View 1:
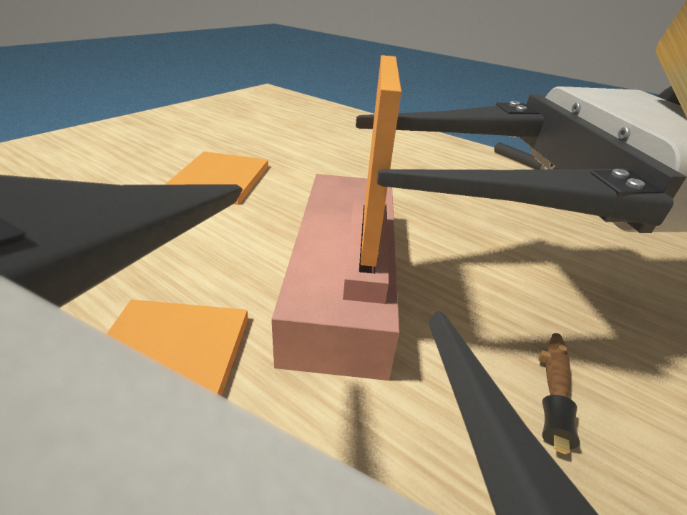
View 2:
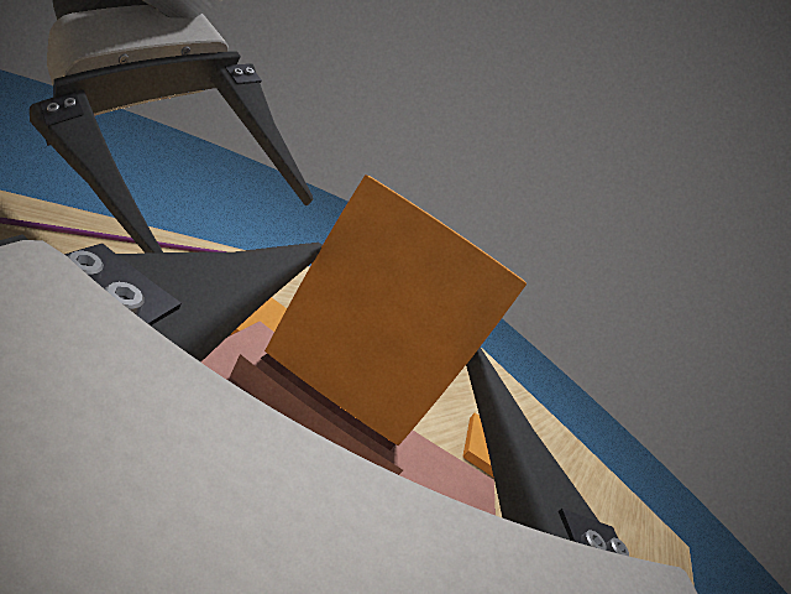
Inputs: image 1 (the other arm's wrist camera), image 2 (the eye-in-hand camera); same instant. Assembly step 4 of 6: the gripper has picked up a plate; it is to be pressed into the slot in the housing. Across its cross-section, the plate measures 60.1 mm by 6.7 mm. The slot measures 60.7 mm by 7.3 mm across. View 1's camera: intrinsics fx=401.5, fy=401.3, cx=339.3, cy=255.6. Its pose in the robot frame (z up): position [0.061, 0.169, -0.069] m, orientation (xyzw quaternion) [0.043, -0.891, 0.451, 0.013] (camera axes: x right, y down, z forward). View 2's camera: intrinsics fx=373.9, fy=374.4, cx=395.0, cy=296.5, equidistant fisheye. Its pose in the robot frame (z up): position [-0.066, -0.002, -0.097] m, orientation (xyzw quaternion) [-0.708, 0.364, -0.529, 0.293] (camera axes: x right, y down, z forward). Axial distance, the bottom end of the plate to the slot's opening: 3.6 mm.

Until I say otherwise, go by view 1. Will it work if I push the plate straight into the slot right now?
Yes. It's lined up and straight, so guide it straight in.

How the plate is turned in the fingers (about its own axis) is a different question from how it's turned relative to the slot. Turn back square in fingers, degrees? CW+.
-10°

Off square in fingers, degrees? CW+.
+10°

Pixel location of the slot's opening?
(368, 235)

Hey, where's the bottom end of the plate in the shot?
(369, 229)

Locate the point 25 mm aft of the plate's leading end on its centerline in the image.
(375, 182)

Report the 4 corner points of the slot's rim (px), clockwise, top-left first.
(363, 204), (376, 206), (375, 273), (358, 272)

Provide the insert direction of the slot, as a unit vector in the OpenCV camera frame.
[-0.06, 0.80, 0.59]

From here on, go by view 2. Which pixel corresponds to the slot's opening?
(328, 402)

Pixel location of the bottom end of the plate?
(332, 396)

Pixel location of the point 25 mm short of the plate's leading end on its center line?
(367, 345)

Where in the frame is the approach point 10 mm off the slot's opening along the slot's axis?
(341, 383)

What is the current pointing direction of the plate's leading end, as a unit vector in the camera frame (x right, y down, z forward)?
[-0.54, 0.80, 0.27]

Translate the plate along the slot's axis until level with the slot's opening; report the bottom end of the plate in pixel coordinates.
(328, 402)

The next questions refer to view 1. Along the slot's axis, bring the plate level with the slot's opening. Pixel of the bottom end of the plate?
(369, 235)
